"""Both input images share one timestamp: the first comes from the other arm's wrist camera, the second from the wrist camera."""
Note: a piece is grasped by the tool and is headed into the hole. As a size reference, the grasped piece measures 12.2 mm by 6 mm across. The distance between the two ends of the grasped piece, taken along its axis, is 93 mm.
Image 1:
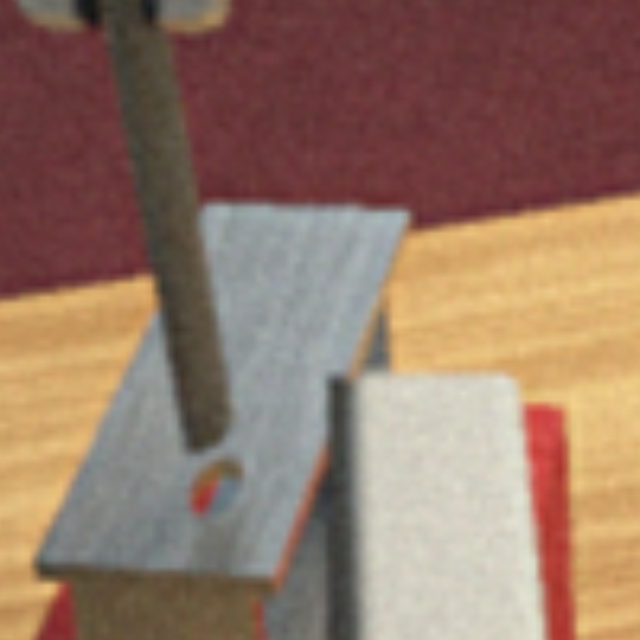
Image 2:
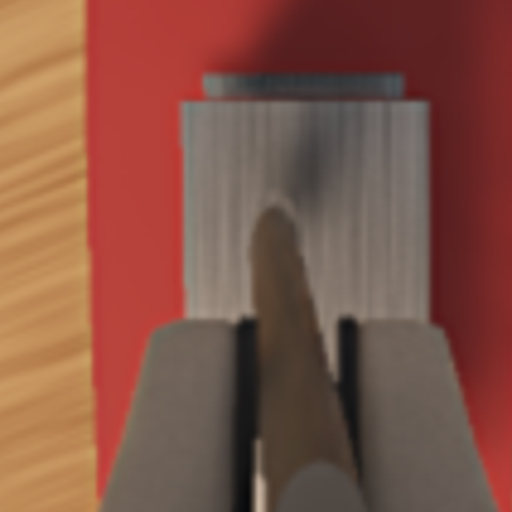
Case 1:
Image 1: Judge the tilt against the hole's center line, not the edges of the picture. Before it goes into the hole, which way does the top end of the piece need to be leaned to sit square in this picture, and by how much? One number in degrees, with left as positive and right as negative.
-3°

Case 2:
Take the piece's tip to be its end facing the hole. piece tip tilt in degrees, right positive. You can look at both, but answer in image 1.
3

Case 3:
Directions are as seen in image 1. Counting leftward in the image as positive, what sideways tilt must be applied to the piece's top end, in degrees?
-3°
